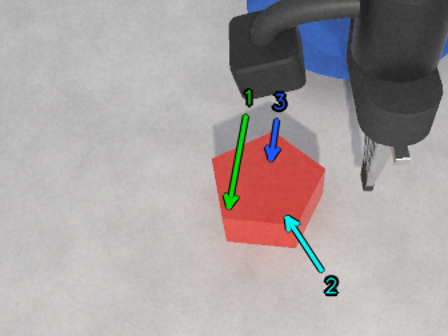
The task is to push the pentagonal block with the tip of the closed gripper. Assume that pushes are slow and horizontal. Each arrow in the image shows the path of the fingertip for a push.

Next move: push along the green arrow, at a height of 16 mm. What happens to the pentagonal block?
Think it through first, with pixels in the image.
The push goes from [245, 116] to [229, 206].
In the image, it goes mostly down.
The center of mass is at [266, 192].
The push's line passes left of the center of mass.
Pushing down, left of the center of mass, turns it counterclockwise.
Answer: It slides, and turns counterclockwise by about 40° (seen from above).
